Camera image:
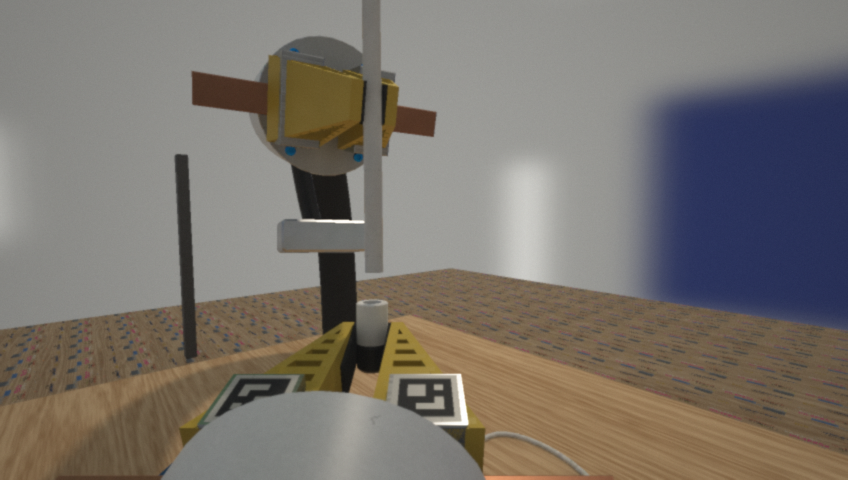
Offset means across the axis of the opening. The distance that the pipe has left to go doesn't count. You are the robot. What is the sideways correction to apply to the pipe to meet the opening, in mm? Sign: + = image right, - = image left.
-0.7 mm
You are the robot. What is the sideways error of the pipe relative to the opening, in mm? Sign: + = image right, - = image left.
+0.7 mm
